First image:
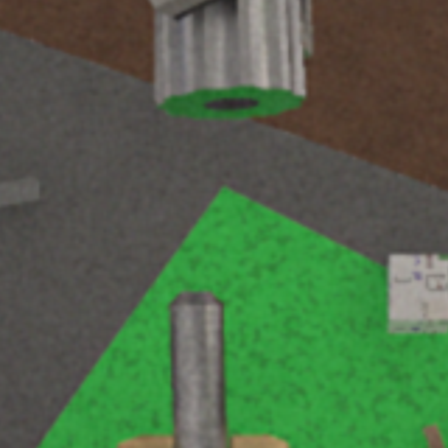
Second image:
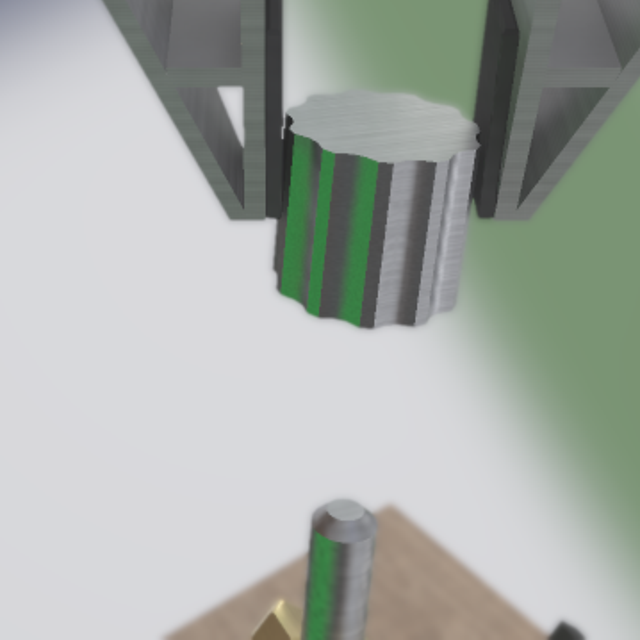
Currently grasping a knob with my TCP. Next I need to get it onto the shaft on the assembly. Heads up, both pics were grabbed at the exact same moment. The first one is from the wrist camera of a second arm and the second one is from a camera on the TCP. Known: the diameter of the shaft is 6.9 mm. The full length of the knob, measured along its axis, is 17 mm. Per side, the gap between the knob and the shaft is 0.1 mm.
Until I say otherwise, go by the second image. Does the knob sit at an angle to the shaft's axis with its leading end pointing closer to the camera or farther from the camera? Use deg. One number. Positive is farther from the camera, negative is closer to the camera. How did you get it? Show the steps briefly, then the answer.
If it were straight, the knob would be seen about 64° from end-on
It's seen about 62° from end-on
Its tail end leans 64 - 62 = 2° closer to the camera, so its leading end points farther from the camera
Final answer: 2
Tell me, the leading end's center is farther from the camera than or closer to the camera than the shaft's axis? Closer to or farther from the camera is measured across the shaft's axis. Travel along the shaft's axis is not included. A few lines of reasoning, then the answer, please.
The second image: leading end at x=365, y=281, shaft at x=345, y=509
The first image: leading end at x=231, y=104, shaft at x=195, y=291
Let g be the gap along the axis, d the offset away from the second image's camera, and s the offset to the right in the second image
s ≈ -0.2 mm
In the second image it looks 22.1 mm out along the axis: 0.81 g + 0.59 d = 22.1
In the first image it looks 4.8 mm across the axis (right is positive): 0.81 d - 0.59 s = 4.8
Solving: g = 23.1 mm, d = 5.8 mm
Final answer: Farther
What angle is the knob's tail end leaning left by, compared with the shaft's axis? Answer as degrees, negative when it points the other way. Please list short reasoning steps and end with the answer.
Leading end at x=365, y=281
10 mm back along its center line: x=376, y=190
If it were straight, that would be at x=374, y=189
The difference has a component of 1.8 px right
At about 10.4 px/mm, that's 1.8 / 10.4 = 0.2 mm
Its tail end leans asin(0.2 / 10) = 1° that way, so its leading end points left
Final answer: -1
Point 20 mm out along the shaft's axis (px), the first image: x=193, y=134
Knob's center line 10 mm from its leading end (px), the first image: x=228, y=28
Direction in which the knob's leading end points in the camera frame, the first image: [0.06, 0.99, -0.13]
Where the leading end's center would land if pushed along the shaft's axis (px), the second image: x=346, y=476
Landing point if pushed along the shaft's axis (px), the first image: x=234, y=291
